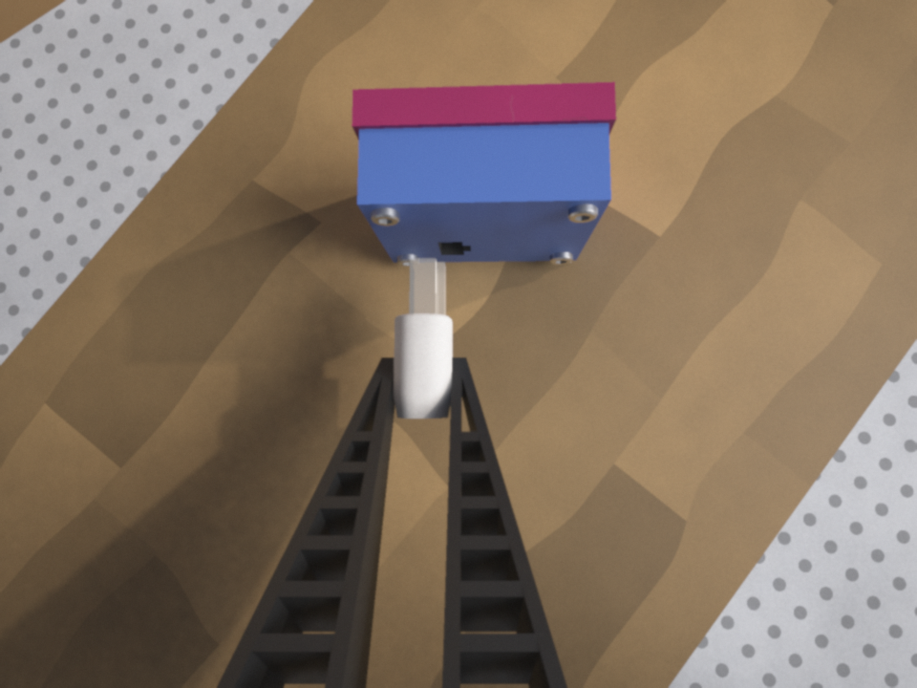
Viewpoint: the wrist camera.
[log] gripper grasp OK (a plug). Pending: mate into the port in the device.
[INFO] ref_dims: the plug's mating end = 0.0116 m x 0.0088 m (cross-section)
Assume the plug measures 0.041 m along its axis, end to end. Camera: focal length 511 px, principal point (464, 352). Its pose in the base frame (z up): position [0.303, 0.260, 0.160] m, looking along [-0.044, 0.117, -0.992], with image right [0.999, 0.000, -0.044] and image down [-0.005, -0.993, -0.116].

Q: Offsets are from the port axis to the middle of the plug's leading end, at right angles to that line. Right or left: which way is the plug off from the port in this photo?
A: It's off to the left.
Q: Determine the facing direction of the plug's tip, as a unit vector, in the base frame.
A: [0.00, 1.00, 0.00]
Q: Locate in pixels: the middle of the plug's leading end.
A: (424, 264)
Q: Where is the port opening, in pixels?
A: (451, 248)
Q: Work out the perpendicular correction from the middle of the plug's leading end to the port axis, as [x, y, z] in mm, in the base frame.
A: [6.2, 0.0, -13.3]
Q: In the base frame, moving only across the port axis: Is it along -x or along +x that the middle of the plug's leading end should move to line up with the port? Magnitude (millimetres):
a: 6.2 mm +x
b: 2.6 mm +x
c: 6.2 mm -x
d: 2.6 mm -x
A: a
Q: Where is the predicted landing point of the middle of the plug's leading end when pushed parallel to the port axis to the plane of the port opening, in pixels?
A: (424, 233)
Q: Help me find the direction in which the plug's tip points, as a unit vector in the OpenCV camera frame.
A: [0.00, -0.99, 0.12]
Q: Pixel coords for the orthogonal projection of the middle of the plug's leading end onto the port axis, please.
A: (451, 277)
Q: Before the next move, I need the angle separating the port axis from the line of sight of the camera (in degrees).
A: 72°
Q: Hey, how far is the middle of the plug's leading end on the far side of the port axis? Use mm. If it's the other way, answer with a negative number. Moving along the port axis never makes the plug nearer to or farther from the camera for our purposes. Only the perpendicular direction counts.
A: -12.7
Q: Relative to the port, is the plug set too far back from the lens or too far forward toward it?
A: Too far forward toward the lens, 12.7 mm.
